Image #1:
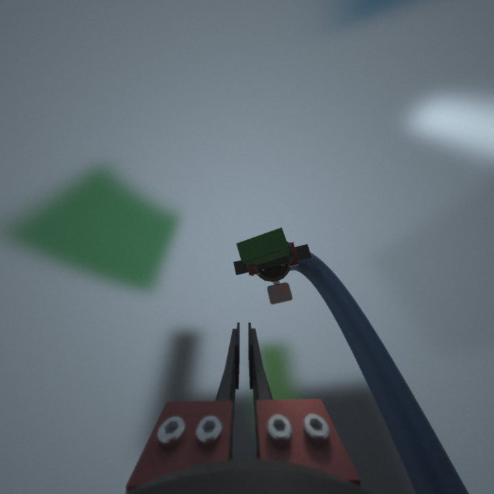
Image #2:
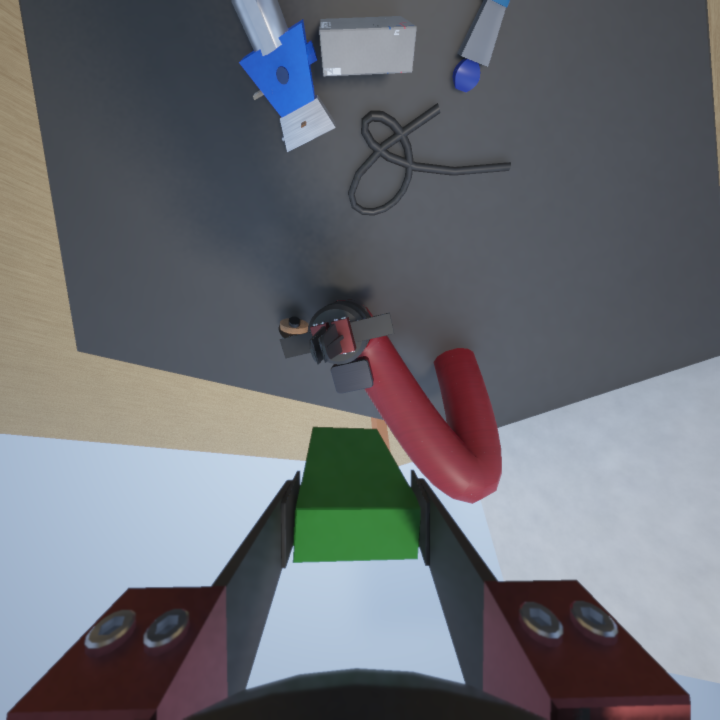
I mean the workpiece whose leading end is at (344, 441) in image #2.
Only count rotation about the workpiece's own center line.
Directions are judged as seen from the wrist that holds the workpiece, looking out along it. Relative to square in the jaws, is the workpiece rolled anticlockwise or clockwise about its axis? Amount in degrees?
Clockwise, 4 degrees

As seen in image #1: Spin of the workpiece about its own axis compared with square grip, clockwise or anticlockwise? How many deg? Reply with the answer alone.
Anticlockwise, 4 degrees
